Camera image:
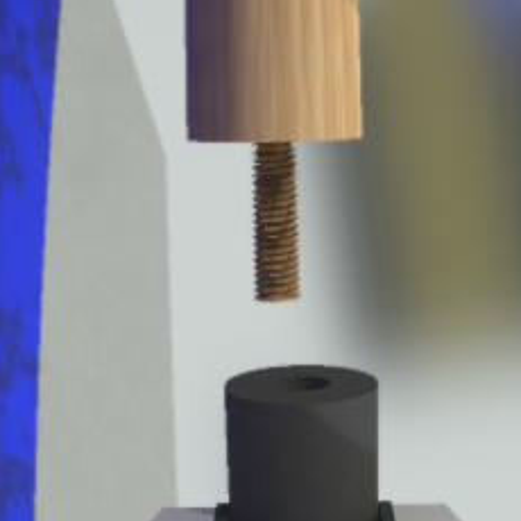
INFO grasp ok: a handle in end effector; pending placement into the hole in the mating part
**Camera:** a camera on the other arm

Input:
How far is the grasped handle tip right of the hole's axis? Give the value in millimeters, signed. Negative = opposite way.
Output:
-2.8
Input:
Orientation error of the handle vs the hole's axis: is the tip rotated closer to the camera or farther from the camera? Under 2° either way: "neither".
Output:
neither
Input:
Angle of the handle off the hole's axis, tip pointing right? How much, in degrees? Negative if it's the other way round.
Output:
-0.1
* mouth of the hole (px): (301, 383)
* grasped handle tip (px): (277, 298)
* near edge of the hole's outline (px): (301, 390)
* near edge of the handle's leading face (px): (277, 303)
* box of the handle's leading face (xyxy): [254, 294, 300, 303]
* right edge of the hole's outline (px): (330, 382)
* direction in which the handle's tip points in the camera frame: [0.02, 0.95, 0.32]
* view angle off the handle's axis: 79.5°
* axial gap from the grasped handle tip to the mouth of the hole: 11.6 mm
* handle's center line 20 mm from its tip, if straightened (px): (273, 140)
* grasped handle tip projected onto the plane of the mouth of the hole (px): (279, 387)
